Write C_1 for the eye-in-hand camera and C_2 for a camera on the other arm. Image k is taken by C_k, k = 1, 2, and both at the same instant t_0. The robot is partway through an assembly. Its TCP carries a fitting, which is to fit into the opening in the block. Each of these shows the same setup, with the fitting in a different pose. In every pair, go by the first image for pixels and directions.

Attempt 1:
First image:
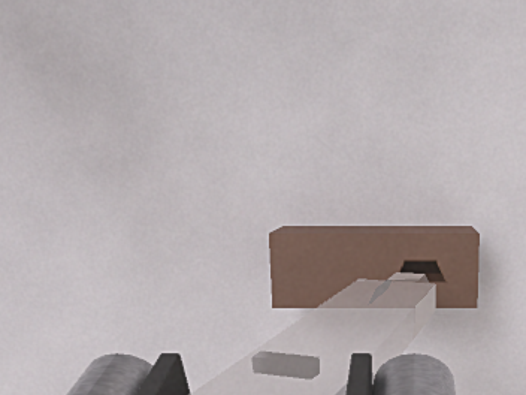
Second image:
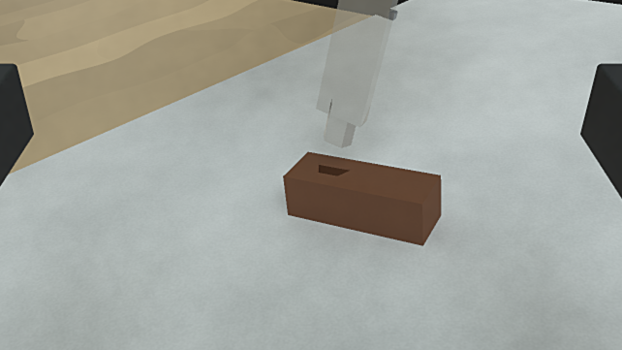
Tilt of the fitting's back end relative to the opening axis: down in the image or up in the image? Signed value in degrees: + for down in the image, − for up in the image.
3
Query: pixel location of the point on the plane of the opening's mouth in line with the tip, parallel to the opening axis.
(410, 271)

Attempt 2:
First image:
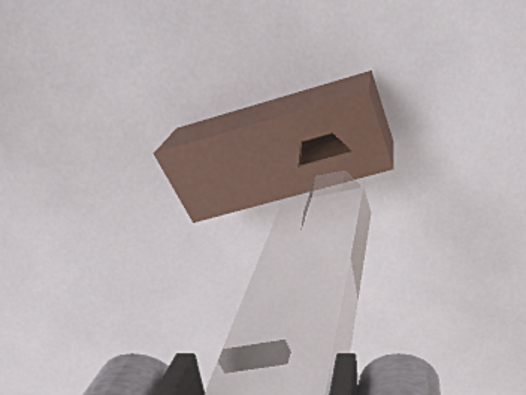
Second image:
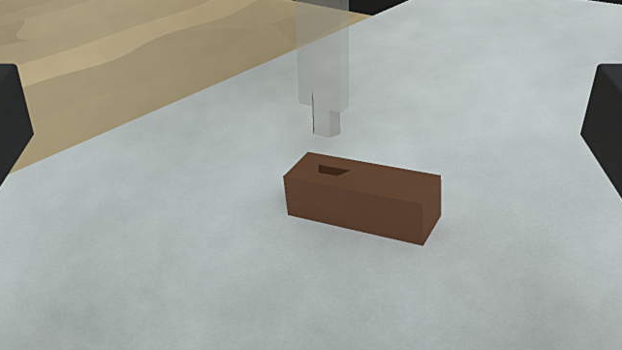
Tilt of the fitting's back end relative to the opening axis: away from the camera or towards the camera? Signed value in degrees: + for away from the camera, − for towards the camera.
3
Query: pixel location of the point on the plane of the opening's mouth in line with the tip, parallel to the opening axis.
(339, 157)
